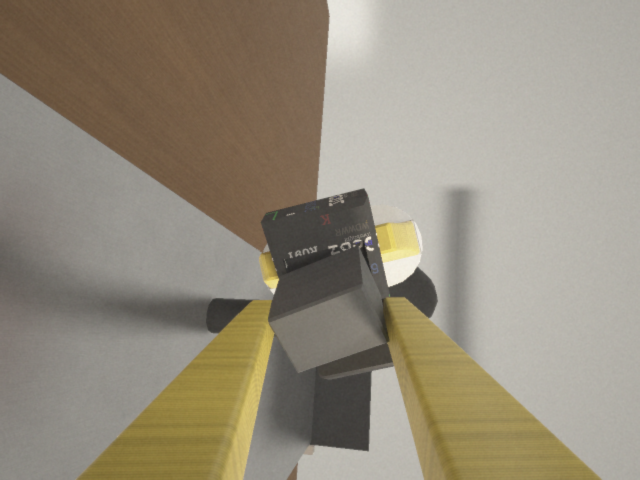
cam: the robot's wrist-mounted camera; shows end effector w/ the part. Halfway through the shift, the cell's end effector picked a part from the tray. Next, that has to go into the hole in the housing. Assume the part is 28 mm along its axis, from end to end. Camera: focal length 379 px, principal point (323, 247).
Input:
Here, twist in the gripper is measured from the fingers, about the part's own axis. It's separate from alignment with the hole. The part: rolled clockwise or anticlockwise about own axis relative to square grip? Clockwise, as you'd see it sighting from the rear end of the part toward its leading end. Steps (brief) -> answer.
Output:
Across its leading end, its midline runs from (295, 297) to (367, 270)
Square in the fingers, that would run from (291, 284) to (370, 284)
So it's rolled about 23° anticlockwise
So: Anticlockwise
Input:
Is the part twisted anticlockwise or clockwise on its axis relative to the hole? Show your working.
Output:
Across its leading end, its midline runs from (295, 297) to (367, 270)
Matched to the hole, that would run from (292, 292) to (369, 276)
So it's rolled about 10° anticlockwise
So: Anticlockwise
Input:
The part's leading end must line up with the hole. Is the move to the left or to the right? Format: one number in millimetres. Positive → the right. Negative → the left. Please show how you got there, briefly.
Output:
Leading end at (330, 284), hole at (330, 276)
Gap along the axis ≈ 6.3 mm
Pushed straight in, it lands at (330, 276)
Its miss has a component of 0.1 px to the right
Scale that way ≈ 2.76 px/mm
Offset = 0.1 / 2.76 = 0.0 mm
So: 0.0
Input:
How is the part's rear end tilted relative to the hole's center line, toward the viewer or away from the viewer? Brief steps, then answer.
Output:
If it were straight, the part would be seen about 25° from end-on
It's seen about 28° from end-on
Its rear end leans 28 - 25 = 3° away from the viewer, so its leading end points toward the viewer
So: Away
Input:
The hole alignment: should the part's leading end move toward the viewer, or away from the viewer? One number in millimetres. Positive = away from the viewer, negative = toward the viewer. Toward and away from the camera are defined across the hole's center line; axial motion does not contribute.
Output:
-0.2
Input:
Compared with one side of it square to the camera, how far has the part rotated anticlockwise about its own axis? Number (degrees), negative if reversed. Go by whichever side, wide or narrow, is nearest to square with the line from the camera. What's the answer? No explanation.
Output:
26
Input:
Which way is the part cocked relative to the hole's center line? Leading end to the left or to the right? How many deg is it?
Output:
2° right
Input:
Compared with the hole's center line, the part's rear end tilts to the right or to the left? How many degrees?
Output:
2° left
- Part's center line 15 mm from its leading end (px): (329, 307)
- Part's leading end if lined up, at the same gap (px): (330, 283)
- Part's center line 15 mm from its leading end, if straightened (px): (331, 304)
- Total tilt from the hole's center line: 4°
